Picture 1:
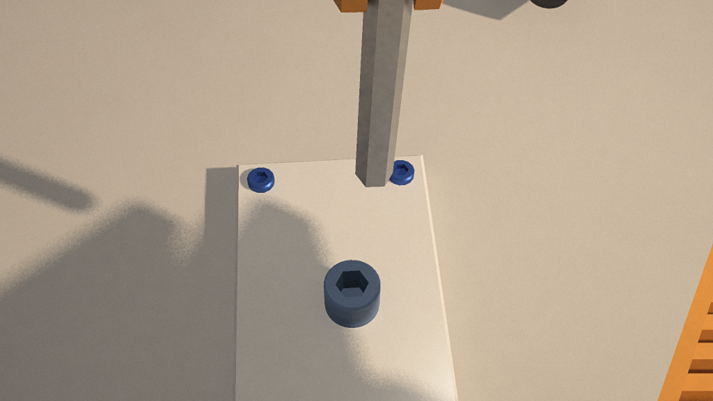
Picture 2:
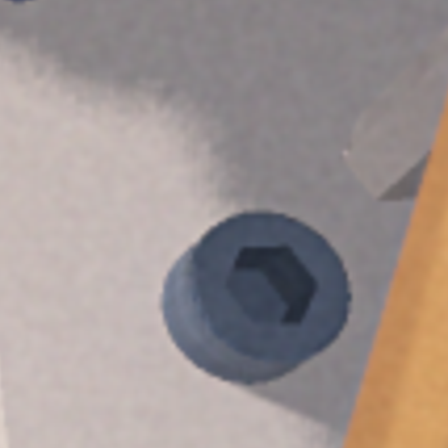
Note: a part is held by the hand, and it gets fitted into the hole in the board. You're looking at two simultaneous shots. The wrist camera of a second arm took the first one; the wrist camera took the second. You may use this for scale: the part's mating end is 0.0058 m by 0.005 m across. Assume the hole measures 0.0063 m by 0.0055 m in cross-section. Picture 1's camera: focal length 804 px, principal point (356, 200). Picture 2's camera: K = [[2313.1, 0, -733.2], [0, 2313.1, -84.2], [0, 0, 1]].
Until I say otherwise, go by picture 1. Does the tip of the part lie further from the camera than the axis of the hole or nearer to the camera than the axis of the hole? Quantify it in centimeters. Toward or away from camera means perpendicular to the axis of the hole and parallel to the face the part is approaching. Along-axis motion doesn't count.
0.10 cm further
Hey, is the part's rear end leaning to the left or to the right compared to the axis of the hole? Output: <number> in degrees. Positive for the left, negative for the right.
-1
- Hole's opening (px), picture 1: (352, 283)
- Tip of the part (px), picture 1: (373, 174)
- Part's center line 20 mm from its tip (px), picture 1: (381, 88)
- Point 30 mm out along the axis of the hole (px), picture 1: (352, 193)
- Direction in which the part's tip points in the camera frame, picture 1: [-0.03, 0.55, 0.84]
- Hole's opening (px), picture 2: (271, 284)
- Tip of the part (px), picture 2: (393, 158)
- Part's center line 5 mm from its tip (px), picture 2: (422, 130)
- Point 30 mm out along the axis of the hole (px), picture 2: (428, 163)
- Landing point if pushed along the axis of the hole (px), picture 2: (223, 296)
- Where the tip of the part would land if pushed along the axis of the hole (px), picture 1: (369, 279)
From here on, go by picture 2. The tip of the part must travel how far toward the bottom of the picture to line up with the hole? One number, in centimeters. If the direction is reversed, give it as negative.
-0.07
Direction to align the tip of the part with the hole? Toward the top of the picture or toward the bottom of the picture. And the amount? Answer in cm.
0.07 cm up
